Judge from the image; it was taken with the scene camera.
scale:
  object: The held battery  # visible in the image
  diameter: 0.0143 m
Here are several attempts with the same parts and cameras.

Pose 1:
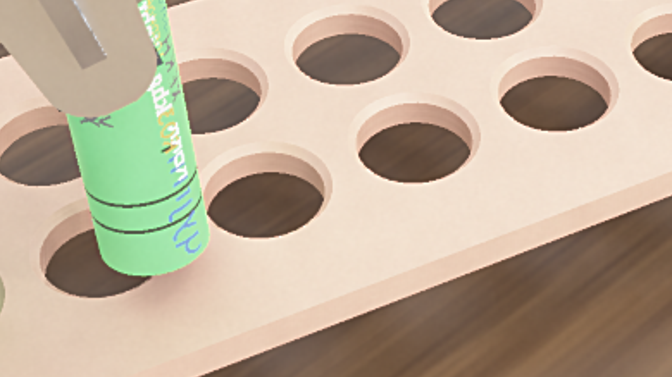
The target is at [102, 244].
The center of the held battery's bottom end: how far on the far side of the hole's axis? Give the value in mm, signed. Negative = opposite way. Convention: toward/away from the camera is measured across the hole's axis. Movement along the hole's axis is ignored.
-5.3
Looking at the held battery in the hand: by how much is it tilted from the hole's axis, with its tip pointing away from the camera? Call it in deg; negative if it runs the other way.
-9
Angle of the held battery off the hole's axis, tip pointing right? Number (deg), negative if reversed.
1
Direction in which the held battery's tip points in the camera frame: [0.04, 0.79, 0.62]

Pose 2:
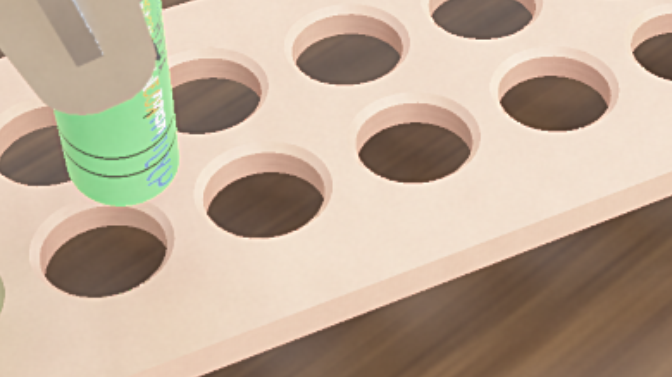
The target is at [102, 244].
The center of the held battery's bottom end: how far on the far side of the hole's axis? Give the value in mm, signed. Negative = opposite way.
1.4
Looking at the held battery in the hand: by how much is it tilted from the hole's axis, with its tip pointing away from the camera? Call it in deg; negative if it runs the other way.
14
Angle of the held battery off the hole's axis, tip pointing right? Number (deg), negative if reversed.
-1
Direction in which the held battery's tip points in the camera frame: [-0.10, 0.51, 0.86]

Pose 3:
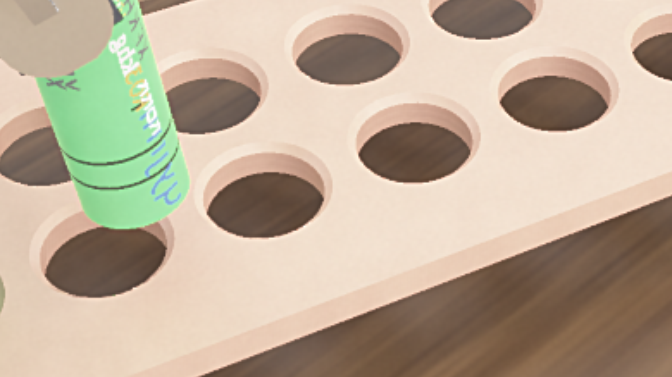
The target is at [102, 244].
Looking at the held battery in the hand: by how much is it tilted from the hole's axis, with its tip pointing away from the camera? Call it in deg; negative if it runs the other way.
-3
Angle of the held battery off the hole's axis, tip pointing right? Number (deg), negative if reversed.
5
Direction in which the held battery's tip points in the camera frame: [0.08, 0.71, 0.70]

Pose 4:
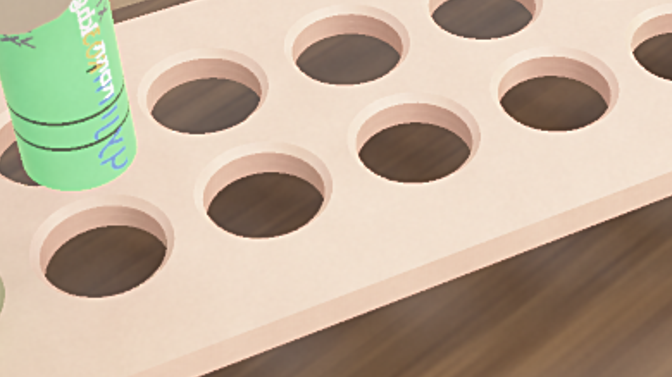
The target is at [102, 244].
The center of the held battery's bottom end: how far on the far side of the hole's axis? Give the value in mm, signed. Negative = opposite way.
0.0
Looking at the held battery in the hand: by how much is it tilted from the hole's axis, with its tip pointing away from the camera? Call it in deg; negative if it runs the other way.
0
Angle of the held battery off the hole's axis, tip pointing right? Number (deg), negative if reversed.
0
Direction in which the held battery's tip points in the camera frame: [-0.02, 0.69, 0.72]

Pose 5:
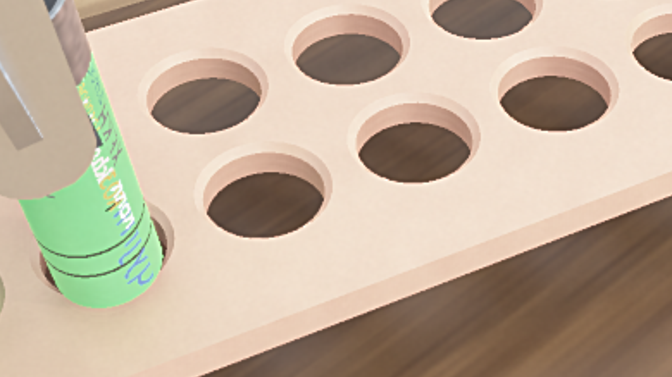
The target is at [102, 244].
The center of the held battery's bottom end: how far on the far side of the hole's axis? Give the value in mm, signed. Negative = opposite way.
-4.9
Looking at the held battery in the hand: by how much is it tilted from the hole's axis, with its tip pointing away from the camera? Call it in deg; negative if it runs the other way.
5
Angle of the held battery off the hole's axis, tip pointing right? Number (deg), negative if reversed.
5
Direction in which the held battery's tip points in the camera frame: [0.04, 0.61, 0.79]

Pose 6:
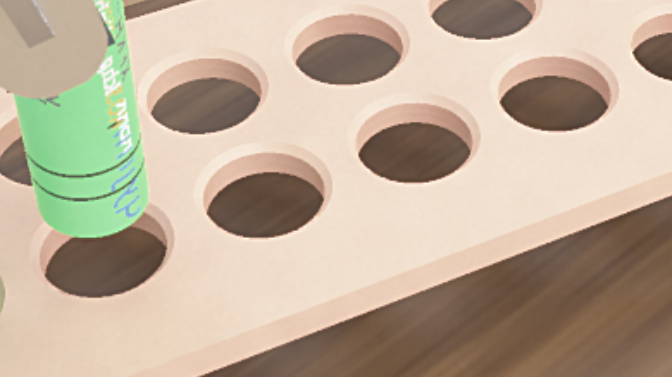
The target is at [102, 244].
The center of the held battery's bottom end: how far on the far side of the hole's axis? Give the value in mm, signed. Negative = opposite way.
-0.2
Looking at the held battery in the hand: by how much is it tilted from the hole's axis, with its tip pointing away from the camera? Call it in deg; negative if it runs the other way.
2
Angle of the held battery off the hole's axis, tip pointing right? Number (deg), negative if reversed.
-2
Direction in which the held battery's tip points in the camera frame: [-0.06, 0.67, 0.74]

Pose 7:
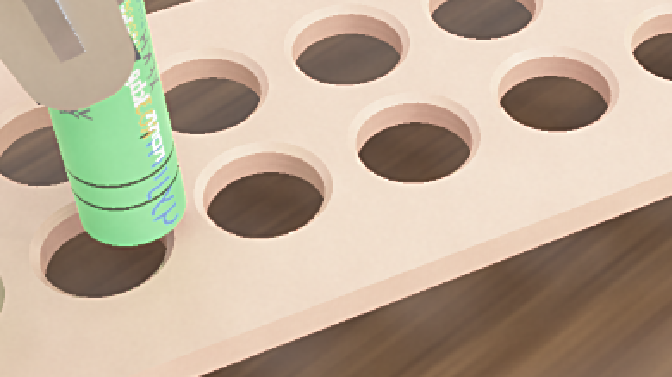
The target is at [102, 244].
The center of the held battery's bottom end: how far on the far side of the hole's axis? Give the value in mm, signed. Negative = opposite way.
3.5
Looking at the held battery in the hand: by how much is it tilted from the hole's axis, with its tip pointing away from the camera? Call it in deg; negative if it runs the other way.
0
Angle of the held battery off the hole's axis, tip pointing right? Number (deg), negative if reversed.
2
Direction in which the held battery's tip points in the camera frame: [0.01, 0.68, 0.73]

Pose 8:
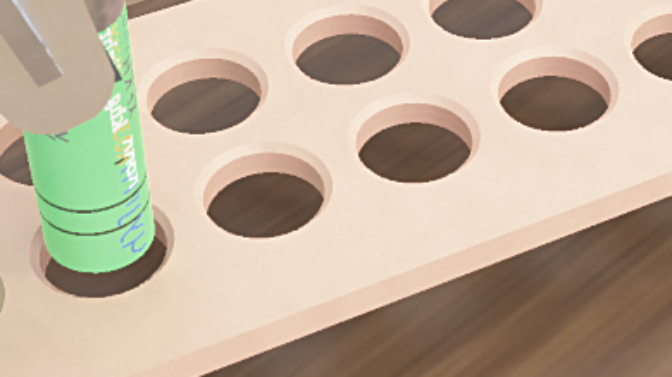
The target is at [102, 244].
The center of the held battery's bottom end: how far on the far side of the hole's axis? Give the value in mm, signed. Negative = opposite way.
-0.2
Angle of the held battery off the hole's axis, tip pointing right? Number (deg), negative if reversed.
-3
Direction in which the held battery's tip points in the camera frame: [-0.06, 0.70, 0.71]
